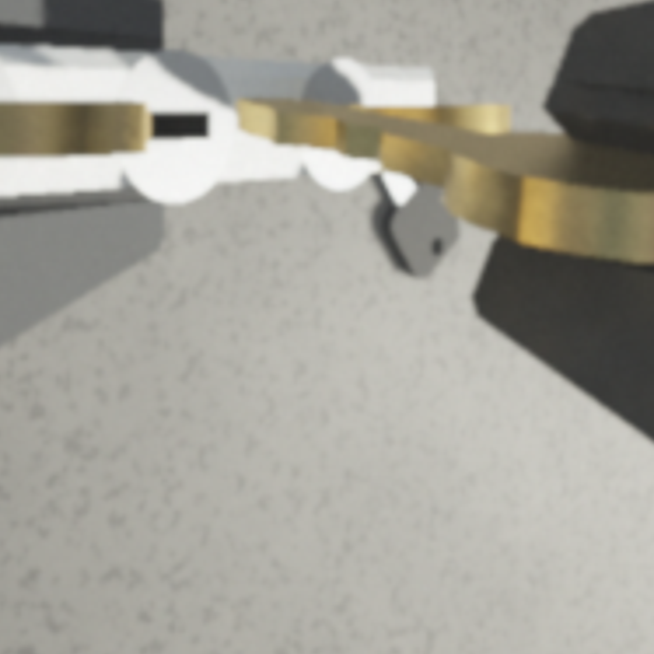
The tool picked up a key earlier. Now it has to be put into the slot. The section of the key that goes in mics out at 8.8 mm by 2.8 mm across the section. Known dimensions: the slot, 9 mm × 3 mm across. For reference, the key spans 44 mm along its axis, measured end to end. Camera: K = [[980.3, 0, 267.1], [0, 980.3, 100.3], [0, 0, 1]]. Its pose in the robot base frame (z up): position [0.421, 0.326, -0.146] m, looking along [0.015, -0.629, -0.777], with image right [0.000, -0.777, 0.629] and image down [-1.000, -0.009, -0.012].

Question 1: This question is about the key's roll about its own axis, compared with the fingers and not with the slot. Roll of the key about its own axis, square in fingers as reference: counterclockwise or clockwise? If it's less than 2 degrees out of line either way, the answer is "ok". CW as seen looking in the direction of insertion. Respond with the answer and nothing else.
Counterclockwise

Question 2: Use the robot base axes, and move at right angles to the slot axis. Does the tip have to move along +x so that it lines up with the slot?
No

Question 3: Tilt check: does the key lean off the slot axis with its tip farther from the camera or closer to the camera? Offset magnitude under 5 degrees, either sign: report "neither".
neither

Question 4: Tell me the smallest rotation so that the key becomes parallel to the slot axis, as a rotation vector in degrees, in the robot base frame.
[0, 9, 1]

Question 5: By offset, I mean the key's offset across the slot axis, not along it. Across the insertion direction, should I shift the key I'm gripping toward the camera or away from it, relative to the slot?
I should shift it away from the camera.

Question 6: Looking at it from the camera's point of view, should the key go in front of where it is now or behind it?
behind

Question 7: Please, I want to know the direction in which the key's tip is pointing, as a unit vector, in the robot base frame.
[0.14, 0.10, -0.98]

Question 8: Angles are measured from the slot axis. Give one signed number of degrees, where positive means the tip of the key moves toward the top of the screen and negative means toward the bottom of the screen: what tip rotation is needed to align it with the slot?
-9

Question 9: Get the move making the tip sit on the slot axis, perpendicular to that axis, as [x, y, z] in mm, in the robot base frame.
[-1.1, -0.8, -0.1]

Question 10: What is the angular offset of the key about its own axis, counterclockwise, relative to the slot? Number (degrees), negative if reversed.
+4

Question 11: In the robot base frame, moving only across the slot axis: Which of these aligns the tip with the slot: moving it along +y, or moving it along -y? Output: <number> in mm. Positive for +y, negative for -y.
-1

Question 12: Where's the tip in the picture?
(247, 113)

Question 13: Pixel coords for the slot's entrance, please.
(176, 125)

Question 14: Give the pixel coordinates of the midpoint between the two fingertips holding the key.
(535, 170)

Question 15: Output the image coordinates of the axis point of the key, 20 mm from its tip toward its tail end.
(432, 151)

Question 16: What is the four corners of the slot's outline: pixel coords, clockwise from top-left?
(139, 109), (212, 109), (212, 140), (139, 141)

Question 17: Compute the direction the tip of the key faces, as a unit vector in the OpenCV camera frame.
[-0.70, -0.13, 0.70]

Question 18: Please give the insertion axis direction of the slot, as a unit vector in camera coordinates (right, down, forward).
[-0.70, 0.02, 0.71]

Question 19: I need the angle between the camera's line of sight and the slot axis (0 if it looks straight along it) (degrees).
39

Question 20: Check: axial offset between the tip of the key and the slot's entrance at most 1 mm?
No

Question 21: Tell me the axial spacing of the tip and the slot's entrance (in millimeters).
11

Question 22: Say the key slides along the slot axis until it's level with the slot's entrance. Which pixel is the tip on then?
(170, 113)

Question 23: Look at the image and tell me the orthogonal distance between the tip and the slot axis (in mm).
1
